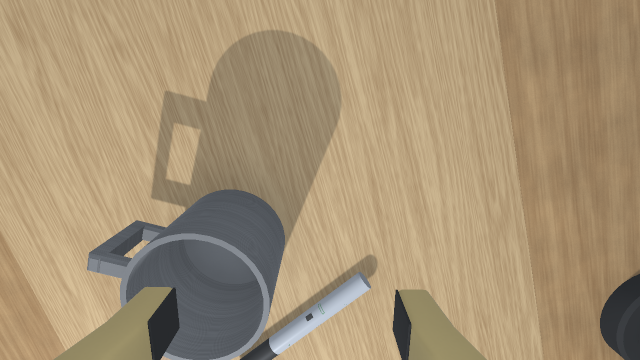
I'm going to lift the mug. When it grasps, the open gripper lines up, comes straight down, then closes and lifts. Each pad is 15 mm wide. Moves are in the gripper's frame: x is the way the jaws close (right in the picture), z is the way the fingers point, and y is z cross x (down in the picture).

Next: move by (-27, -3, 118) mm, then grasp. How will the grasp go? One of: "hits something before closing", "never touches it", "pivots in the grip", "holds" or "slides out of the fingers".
never touches it

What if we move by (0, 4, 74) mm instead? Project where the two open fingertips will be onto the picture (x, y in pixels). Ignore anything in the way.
(234, 229) and (364, 231)

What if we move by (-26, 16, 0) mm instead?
(104, 348) and (313, 350)

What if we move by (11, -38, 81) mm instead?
(254, 149) and (386, 150)

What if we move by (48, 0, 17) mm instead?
(326, 280) and (513, 282)

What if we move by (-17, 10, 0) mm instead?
(129, 335) and (341, 337)
